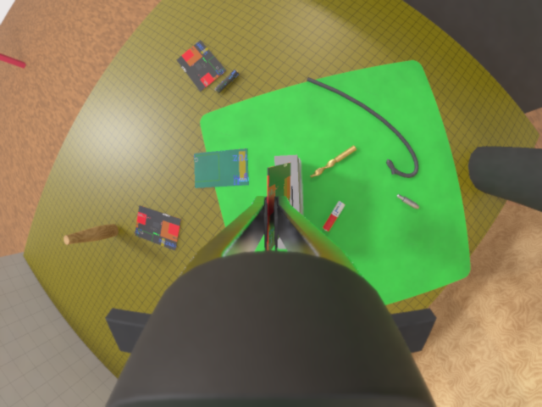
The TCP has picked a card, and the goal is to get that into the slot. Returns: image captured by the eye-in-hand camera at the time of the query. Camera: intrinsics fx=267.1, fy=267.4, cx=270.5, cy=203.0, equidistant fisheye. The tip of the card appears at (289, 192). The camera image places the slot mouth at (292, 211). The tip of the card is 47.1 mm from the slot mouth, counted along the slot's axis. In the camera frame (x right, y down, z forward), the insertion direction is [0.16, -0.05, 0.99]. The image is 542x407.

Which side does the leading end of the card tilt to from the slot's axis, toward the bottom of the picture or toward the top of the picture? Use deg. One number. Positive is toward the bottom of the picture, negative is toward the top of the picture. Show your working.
Leading end at (289, 192)
50 mm back along its center line: (279, 202)
If it were straight, that would be at (284, 192)
The difference has a component of 9.4 px toward the bottom of the picture
At about 1.38 px/mm, that's 9.4 / 1.38 = 6.8 mm
Its back end leans asin(6.8 / 50) = 8° that way, so its leading end points toward the top of the picture
Final answer: -8
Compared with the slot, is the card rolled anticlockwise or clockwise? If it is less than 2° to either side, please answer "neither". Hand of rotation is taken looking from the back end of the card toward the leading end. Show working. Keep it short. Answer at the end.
Across its leading end, its midline runs from (289, 219) to (290, 163)
Matched to the slot, that would run from (291, 219) to (288, 163)
So it's rolled about 4° clockwise
Final answer: Clockwise
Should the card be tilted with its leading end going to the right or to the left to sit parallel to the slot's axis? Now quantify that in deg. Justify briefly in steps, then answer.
Leading end at (289, 192)
50 mm back along its center line: (279, 202)
If it were straight, that would be at (284, 192)
The difference has a component of 4.8 px to the left
At about 1.37 px/mm, that's 4.8 / 1.37 = 3.5 mm
Its back end leans asin(3.5 / 50) = 4° that way, so its leading end points to the right
Final answer: Left, 4°
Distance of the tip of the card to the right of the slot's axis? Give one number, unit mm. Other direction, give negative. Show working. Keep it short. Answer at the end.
Leading end at (289, 192), slot at (292, 211)
Gap along the axis ≈ 47.1 mm
Pushed straight in, it lands at (293, 191)
Its miss has a component of 0.6 px to the right
Scale that way ≈ 0.92 px/mm
Offset = 0.6 / 0.92 = 0.7 mm
Final answer: 0.7
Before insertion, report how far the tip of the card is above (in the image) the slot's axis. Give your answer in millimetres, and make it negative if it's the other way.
21.1
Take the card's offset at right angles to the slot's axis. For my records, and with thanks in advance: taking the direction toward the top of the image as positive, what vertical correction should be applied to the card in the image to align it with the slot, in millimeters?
-21.1 mm
